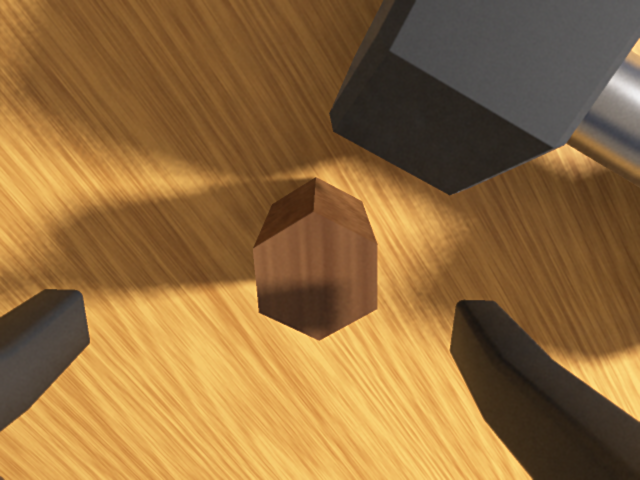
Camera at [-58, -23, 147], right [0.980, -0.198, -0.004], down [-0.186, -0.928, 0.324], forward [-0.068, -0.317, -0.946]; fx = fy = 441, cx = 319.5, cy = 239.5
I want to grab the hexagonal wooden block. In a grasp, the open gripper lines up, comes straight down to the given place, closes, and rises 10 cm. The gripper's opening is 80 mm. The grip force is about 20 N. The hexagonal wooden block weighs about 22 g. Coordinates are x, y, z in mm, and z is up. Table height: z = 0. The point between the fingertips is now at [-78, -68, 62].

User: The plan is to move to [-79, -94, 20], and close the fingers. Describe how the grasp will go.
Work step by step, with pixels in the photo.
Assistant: Open fingertips: [177, 323] and [421, 329]
Their height above the table: 20 mm
Way in: clear.
Between the pads: nothing. They close 3 mm to the side of it.
Answer: The fingers miss it, and close on air.

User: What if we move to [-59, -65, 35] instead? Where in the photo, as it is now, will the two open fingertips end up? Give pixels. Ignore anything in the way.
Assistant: [201, 246] and [495, 254]

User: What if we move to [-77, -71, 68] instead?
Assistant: [80, 341] and [467, 351]

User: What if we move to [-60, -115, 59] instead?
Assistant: [227, 460] and [540, 468]

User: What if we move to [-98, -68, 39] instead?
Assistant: [60, 289] and [354, 297]

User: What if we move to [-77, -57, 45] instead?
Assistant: [108, 244] and [432, 253]
